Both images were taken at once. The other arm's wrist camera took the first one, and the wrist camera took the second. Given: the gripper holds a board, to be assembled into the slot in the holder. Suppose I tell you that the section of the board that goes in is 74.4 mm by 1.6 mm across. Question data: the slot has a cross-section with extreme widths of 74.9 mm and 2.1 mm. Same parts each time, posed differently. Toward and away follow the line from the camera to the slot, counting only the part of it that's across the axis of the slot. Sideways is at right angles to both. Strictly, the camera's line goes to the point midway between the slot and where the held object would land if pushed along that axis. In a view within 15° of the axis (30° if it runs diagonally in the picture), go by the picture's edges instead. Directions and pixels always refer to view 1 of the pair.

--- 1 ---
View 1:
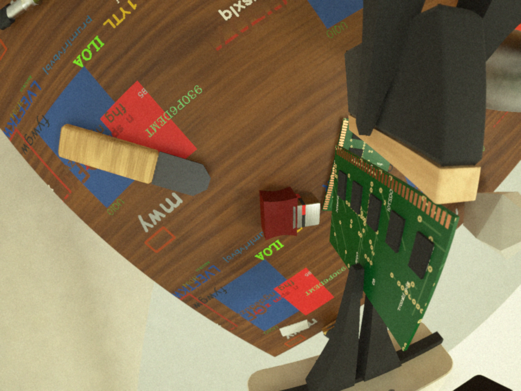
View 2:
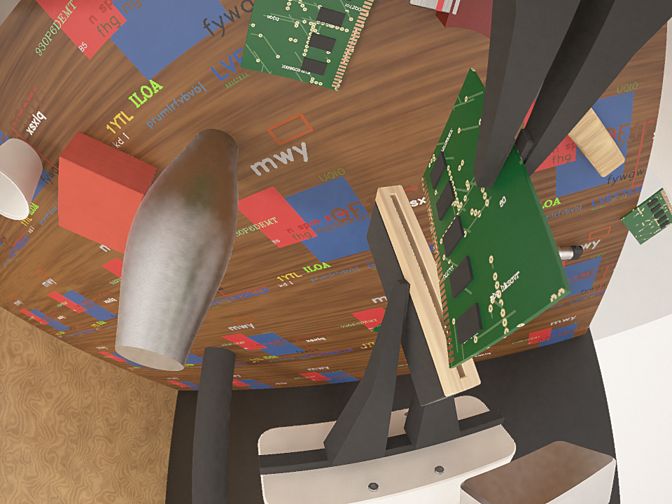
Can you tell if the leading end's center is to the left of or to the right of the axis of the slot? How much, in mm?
left, 3 mm
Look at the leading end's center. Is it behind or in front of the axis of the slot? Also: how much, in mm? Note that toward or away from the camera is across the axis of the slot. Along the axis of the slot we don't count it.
behind, 1 mm
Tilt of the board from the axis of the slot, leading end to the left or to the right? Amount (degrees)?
right, 4°
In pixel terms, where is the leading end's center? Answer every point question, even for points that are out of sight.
(380, 168)
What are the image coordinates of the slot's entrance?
(389, 149)
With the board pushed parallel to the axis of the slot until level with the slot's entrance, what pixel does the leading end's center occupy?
(380, 149)
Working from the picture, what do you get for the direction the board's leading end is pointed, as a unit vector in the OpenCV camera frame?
[-0.04, -0.92, -0.38]

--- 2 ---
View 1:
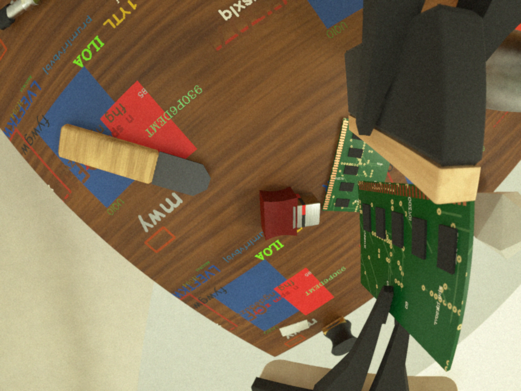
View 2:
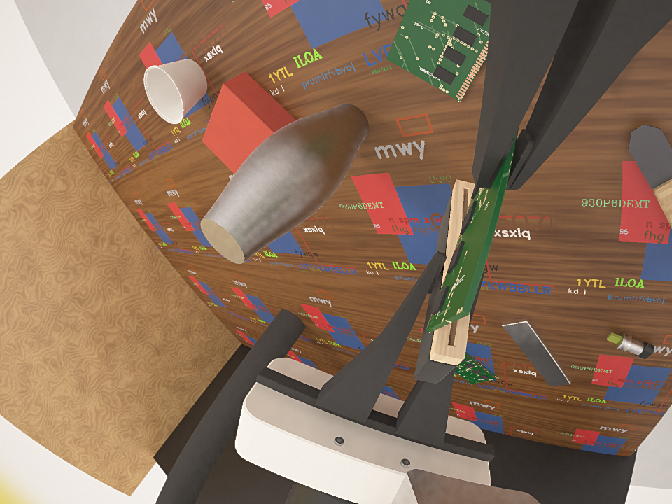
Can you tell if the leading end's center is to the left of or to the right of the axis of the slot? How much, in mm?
right, 3 mm
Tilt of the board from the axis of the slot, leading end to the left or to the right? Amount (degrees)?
left, 8°
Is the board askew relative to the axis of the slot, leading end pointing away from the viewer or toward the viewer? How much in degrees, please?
away, 17°
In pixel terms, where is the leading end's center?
(397, 183)
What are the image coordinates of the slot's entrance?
(389, 149)
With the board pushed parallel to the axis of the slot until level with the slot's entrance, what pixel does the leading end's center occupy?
(399, 149)
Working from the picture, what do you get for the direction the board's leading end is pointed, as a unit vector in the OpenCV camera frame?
[-0.09, -0.99, -0.07]
